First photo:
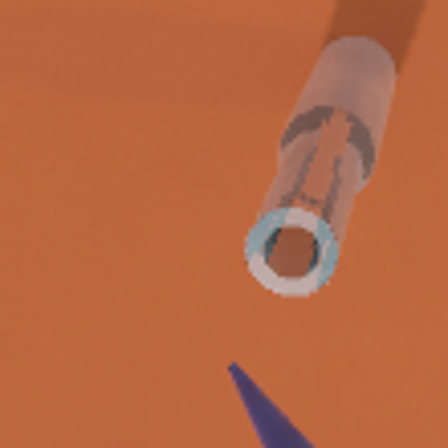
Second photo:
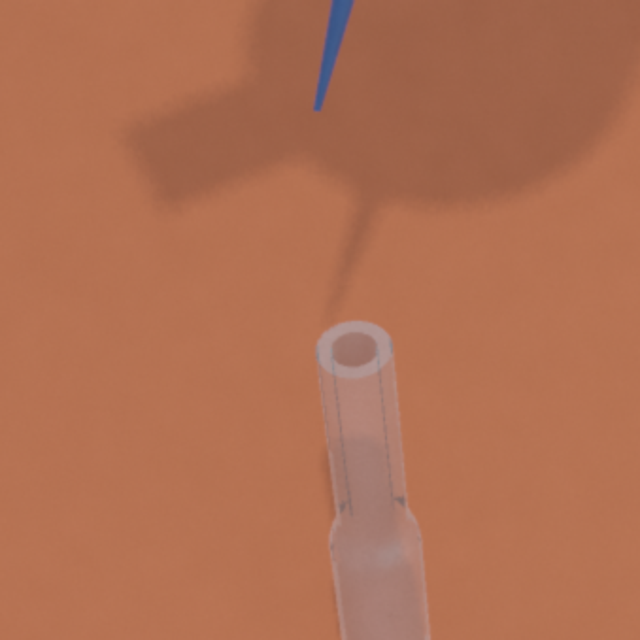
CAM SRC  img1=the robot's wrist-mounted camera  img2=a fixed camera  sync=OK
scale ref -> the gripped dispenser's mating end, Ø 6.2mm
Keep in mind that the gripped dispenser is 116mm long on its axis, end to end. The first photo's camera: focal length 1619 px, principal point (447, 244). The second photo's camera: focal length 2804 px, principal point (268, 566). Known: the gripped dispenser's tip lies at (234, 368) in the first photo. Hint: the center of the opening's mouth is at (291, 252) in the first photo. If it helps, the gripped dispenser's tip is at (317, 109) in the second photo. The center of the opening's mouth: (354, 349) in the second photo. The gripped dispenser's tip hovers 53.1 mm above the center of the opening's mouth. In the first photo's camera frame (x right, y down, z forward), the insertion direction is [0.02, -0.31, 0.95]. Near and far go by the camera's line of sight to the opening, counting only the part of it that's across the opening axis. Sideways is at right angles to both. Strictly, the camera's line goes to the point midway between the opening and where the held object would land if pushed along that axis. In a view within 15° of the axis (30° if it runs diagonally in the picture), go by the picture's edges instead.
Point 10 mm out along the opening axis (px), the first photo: (283, 275)
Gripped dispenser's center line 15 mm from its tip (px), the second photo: (336, 27)
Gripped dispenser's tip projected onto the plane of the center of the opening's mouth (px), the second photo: (342, 334)
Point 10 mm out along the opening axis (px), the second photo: (349, 310)

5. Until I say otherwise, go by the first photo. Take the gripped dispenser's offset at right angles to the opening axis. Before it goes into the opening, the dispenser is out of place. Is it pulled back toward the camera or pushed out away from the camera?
Pulled back

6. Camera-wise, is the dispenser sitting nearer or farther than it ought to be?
nearer
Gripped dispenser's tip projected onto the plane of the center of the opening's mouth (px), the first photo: (289, 225)

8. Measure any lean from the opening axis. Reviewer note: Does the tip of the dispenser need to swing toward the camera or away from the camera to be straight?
The tip needs to swing 11° toward the camera.

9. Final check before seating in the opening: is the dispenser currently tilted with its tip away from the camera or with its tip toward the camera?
It is tilted with its tip 11° away from the camera.

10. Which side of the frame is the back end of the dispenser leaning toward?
Right

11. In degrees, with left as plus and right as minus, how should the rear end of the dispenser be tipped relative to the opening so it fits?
+17°
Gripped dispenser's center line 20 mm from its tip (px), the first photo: (273, 428)

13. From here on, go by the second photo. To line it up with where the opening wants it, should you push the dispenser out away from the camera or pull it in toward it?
Pull in

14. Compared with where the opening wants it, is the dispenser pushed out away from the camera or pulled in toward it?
Pushed out
